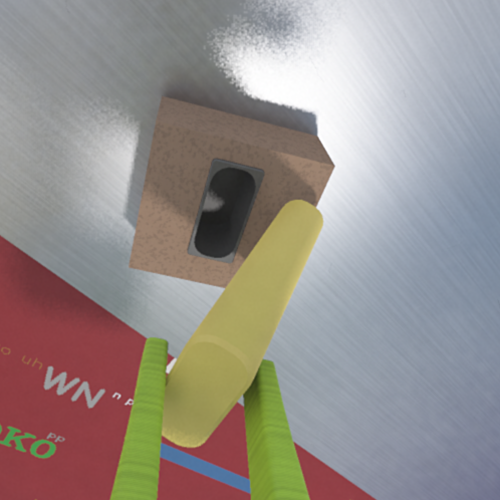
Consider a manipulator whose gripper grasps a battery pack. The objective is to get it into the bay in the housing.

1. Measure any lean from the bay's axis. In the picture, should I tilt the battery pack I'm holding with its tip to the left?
Yes
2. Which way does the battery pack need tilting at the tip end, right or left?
Left
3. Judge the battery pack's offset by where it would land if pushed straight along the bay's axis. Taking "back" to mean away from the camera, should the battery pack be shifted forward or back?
forward
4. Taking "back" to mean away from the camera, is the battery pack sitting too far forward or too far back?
too far back
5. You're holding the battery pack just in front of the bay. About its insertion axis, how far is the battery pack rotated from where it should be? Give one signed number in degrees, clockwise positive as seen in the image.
+10°
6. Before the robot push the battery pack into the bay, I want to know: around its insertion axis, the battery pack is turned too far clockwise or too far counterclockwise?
Too far clockwise
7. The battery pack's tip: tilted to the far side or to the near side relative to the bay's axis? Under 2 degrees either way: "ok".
Far side
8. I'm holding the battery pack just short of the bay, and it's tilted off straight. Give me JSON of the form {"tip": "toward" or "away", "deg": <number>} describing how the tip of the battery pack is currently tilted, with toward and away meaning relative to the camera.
{"tip": "away", "deg": 12}
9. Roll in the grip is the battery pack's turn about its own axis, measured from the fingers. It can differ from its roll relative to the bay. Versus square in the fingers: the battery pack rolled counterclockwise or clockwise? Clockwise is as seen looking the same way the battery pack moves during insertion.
Clockwise
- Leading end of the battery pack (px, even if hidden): [284, 244]
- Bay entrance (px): [223, 215]
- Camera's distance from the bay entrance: 18.9 cm
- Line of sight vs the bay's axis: 26 degrees
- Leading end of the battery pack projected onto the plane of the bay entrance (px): [282, 236]
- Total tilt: 22 degrees
